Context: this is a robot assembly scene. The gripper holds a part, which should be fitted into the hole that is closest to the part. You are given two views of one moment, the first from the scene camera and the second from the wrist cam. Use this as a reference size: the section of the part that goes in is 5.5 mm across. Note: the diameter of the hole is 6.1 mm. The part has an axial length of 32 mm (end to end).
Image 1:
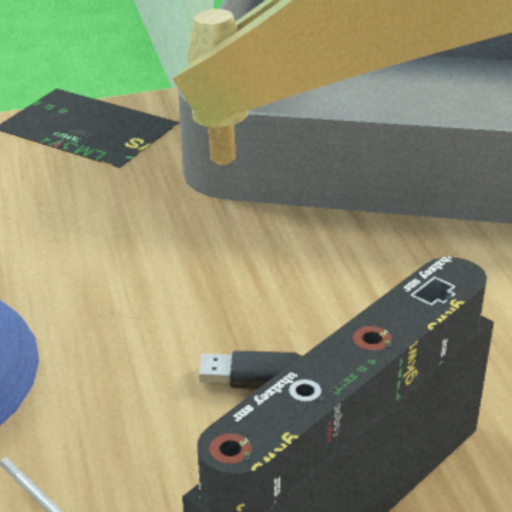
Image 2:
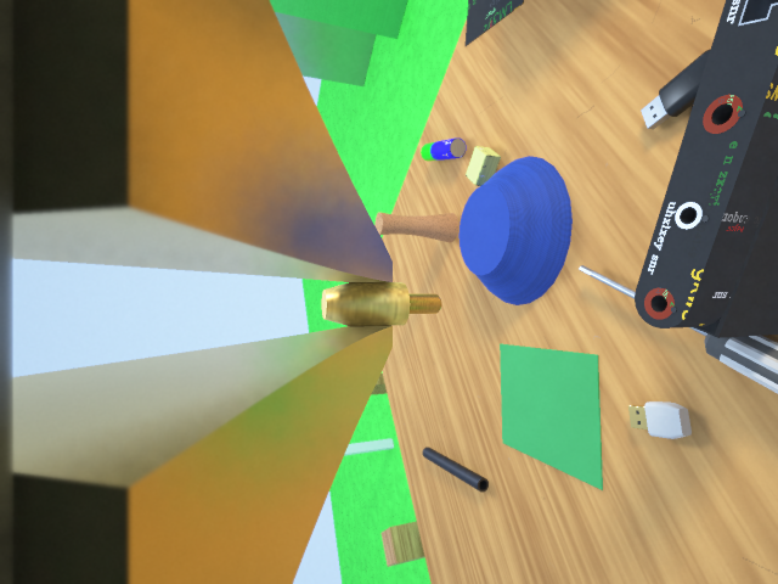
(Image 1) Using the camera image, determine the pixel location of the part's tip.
(223, 160)
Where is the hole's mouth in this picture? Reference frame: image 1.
(230, 448)
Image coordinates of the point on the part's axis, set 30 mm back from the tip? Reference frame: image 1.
(214, 28)
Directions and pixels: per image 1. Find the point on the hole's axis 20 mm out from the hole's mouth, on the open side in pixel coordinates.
(228, 393)
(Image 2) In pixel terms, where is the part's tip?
(438, 303)
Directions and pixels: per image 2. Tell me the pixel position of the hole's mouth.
(659, 303)
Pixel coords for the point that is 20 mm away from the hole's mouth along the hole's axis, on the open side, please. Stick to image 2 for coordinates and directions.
(617, 304)
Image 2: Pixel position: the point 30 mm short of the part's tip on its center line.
(333, 304)
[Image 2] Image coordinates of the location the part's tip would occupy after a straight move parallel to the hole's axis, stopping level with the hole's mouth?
(659, 300)
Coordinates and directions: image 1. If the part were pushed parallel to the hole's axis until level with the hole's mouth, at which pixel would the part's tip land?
(232, 445)
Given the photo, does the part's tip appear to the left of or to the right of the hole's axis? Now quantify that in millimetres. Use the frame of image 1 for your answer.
Right, 0.5 mm
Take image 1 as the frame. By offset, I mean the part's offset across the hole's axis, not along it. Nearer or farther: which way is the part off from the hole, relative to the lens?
Farther
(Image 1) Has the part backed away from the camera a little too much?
Yes
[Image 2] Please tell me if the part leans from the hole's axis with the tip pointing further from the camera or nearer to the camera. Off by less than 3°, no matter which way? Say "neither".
neither
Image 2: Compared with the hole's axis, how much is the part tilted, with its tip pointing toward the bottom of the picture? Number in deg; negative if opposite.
+0.4
